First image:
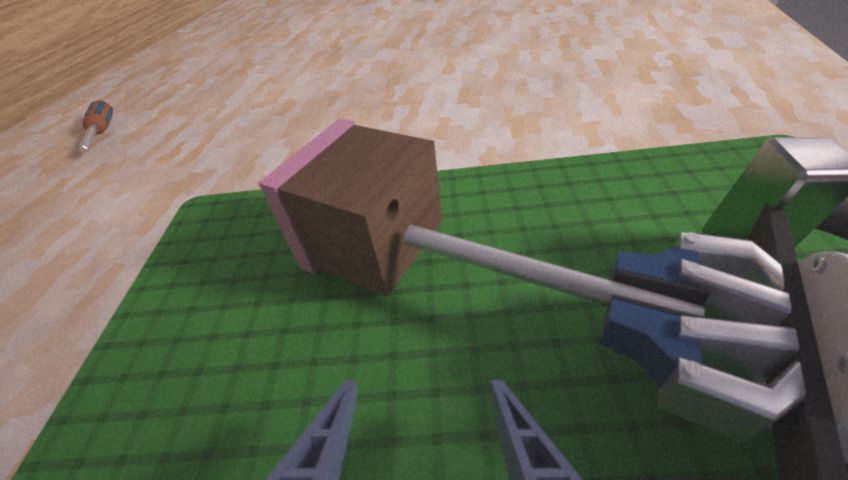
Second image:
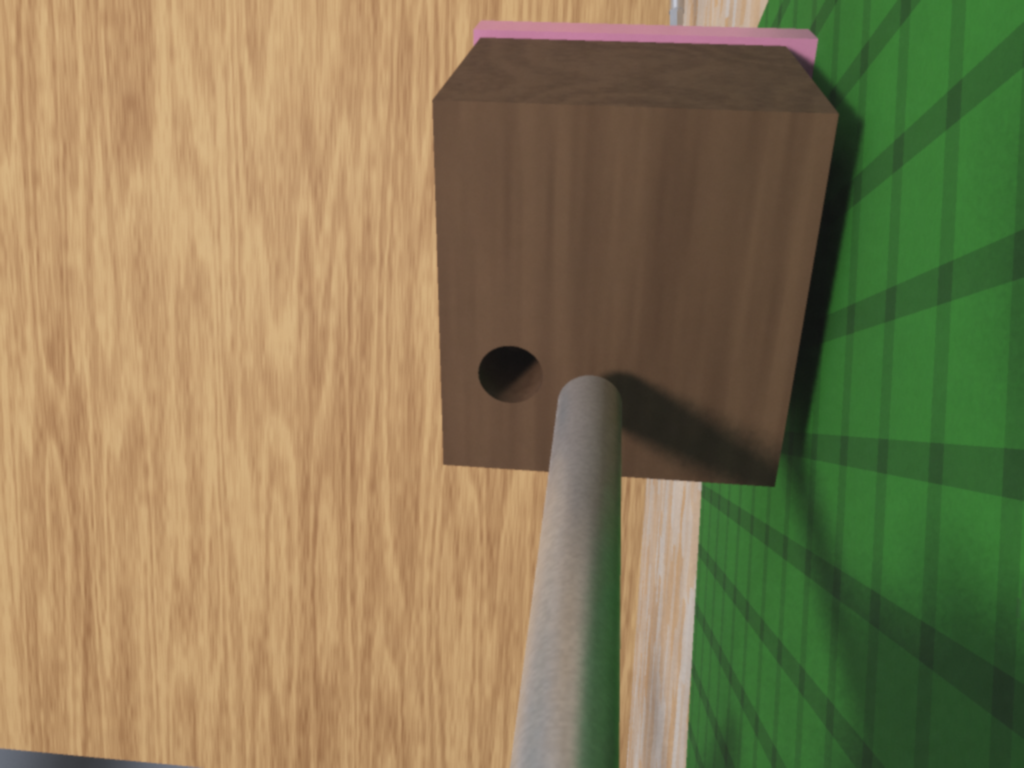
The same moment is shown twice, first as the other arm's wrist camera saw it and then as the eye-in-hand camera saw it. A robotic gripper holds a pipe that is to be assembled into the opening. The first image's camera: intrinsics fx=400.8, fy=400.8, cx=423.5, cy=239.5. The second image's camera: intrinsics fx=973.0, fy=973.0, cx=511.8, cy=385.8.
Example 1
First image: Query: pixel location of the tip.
[409, 234]
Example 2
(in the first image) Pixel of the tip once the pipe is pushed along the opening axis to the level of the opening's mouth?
[396, 230]
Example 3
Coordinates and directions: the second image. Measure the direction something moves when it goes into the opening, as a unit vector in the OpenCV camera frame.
[0.10, -0.48, 0.87]
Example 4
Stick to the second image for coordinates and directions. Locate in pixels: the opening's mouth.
[510, 374]
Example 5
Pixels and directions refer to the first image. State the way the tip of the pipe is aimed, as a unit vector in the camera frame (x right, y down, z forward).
[-0.88, -0.26, 0.39]
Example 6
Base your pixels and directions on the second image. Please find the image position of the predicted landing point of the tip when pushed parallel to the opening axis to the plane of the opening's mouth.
[591, 382]
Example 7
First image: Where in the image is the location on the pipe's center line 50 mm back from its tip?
[522, 267]
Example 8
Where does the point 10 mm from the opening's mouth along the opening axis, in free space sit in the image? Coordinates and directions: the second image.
[502, 409]
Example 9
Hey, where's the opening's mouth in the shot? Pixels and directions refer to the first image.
[392, 210]
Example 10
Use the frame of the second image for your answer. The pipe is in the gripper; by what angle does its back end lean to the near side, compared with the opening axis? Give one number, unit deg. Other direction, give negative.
2
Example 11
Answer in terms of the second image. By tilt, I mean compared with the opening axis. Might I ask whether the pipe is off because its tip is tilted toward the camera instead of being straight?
No
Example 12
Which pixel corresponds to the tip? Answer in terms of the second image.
[589, 404]
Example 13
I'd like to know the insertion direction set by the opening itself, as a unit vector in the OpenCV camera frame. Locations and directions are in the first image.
[-0.87, -0.28, 0.41]
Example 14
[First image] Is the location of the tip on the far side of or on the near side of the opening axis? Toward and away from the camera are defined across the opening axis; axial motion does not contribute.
Far side
